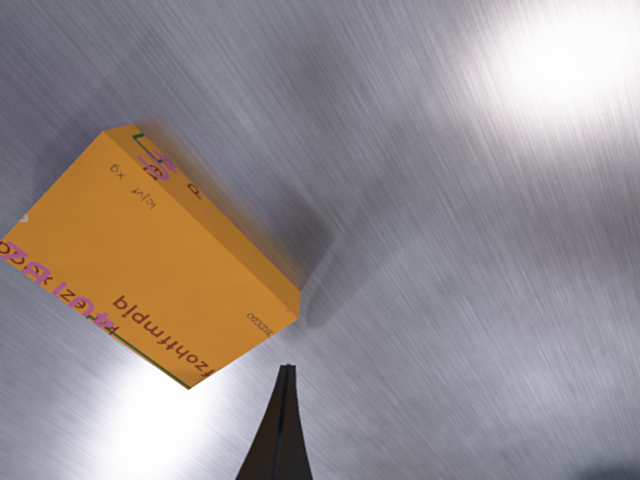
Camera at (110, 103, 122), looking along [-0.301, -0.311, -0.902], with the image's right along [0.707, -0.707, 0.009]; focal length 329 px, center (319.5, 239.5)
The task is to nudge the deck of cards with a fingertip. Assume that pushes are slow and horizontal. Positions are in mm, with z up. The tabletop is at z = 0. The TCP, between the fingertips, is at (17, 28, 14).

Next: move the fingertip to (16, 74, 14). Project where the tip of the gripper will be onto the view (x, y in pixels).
(206, 316)

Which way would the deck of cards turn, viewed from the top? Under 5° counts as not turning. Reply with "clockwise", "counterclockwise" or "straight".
straight

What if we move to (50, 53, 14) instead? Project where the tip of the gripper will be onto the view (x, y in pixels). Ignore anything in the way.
(299, 297)
